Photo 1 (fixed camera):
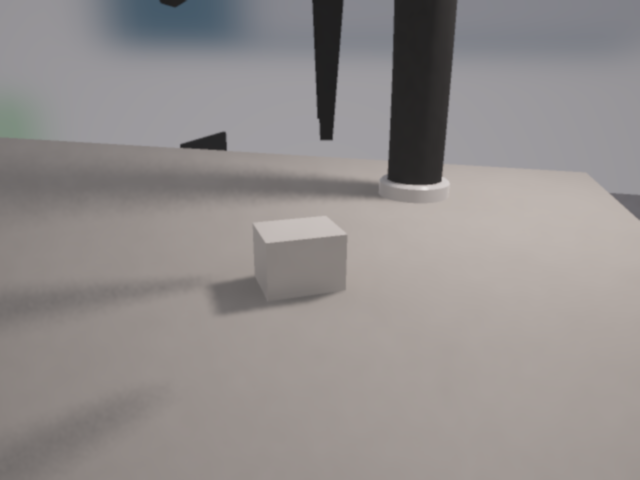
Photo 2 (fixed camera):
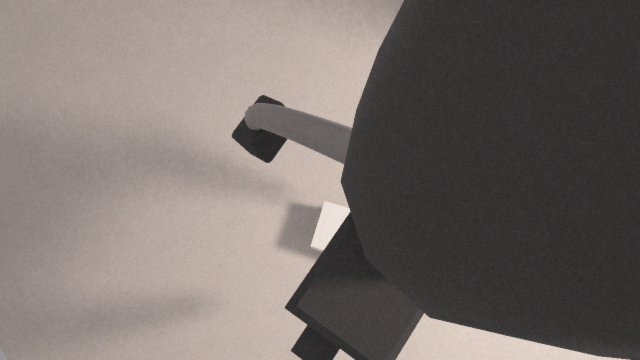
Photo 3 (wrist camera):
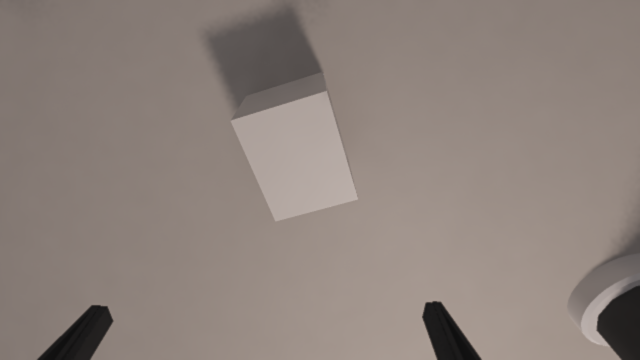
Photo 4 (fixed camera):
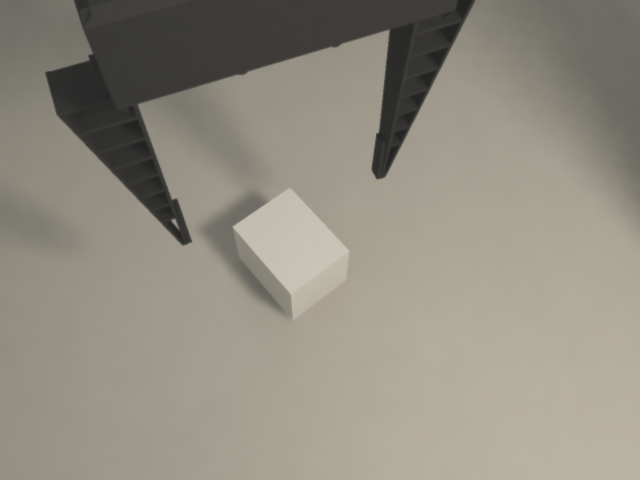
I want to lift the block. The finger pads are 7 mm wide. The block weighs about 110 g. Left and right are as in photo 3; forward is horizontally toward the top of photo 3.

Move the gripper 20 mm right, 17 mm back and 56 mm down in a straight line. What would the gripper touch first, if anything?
Nothing
